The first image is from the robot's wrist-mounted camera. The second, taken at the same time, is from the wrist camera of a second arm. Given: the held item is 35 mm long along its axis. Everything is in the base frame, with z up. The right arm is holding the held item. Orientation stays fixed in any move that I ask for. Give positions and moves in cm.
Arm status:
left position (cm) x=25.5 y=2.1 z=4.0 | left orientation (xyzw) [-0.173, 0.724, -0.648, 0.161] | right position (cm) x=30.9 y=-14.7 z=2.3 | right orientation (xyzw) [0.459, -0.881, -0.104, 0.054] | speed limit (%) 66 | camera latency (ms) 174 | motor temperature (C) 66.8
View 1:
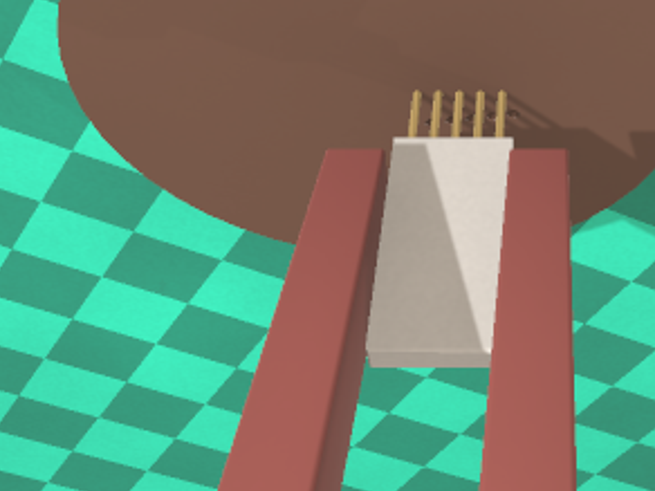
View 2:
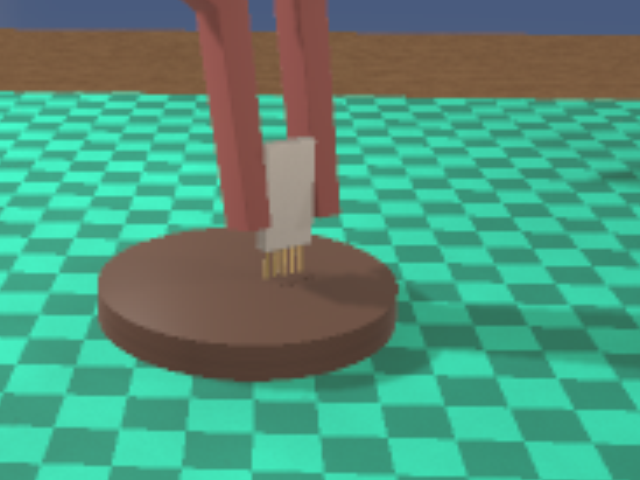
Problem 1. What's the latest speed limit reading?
66%
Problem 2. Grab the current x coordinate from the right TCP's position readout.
30.9 cm
